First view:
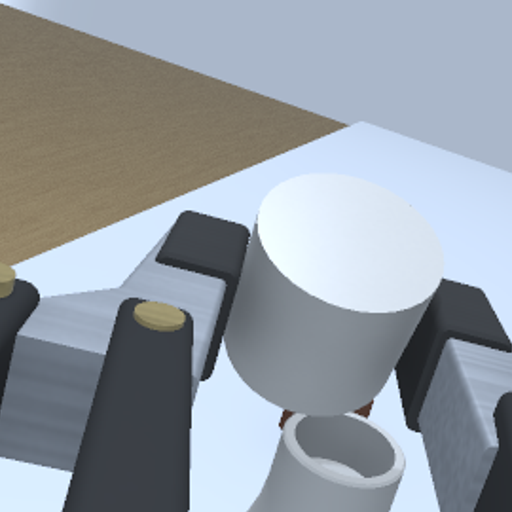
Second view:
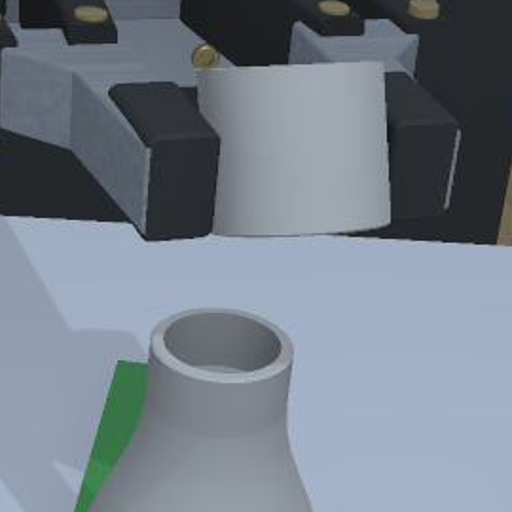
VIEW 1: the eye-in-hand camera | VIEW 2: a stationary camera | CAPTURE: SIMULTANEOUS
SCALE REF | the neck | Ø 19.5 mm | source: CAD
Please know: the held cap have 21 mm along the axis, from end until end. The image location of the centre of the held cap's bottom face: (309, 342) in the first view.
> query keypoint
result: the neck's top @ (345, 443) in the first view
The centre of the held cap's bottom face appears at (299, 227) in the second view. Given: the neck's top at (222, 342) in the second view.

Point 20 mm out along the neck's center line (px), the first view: (385, 326)
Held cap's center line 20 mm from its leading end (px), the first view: (350, 244)
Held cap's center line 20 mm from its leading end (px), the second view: (290, 76)
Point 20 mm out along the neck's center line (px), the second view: (235, 210)
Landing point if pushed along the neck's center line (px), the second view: (287, 327)
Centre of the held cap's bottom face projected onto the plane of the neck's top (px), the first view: (279, 435)
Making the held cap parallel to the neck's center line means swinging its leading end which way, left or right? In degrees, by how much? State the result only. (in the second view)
Left, 10 deg
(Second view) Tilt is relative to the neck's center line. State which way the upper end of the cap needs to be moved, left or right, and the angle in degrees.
Right, 10 degrees
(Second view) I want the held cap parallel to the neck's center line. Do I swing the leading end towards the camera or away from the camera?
Away
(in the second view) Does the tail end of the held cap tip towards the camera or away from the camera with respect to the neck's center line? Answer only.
Away
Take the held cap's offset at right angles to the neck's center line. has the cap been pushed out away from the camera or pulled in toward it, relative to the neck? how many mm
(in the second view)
pushed out away from the camera, 5.9 mm
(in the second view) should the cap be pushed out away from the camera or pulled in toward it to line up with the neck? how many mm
pulled in toward the camera, 5.9 mm
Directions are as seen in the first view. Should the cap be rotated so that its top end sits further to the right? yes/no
no
